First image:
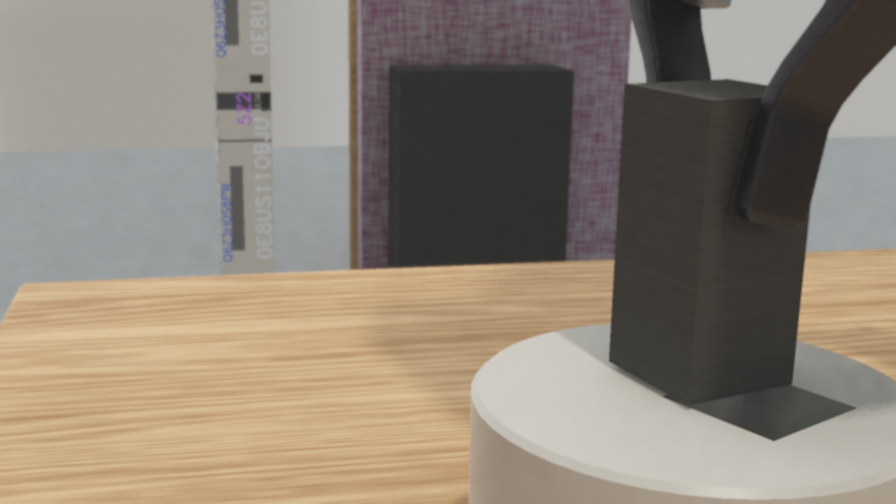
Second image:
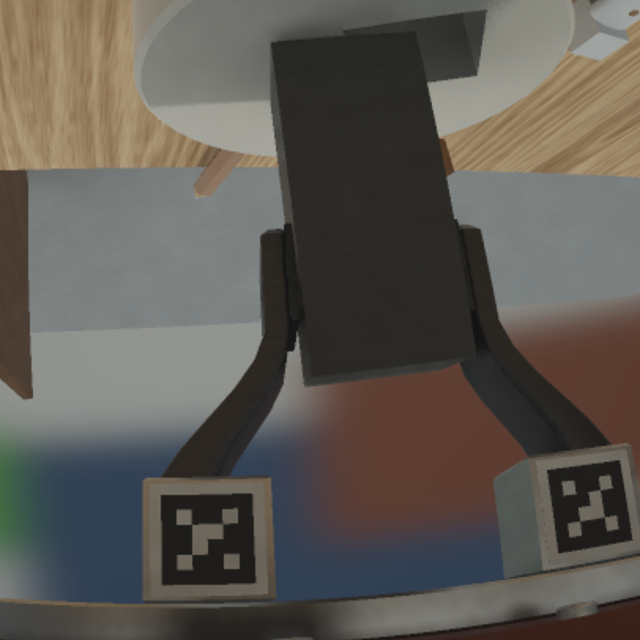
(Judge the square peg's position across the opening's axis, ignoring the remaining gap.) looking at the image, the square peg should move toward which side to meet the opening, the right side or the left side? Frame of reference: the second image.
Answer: the right side

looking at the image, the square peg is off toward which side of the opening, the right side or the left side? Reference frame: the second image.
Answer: the left side

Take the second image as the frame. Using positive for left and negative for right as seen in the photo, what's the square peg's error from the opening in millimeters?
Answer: +14.3 mm

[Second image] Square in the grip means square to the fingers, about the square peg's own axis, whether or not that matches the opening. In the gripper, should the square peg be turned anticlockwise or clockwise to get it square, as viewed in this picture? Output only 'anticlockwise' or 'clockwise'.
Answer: clockwise

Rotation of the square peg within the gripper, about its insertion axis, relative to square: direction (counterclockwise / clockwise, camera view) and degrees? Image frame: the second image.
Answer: counterclockwise, 2°

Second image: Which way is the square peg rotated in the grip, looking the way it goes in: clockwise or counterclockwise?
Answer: counterclockwise

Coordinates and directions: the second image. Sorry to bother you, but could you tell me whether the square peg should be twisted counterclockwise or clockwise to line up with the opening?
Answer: Counterclockwise

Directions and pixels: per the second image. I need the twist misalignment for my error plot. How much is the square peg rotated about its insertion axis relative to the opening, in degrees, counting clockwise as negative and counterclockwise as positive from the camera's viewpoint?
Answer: -11°

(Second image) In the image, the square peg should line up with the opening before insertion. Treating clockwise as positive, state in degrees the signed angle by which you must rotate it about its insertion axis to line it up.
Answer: -11°
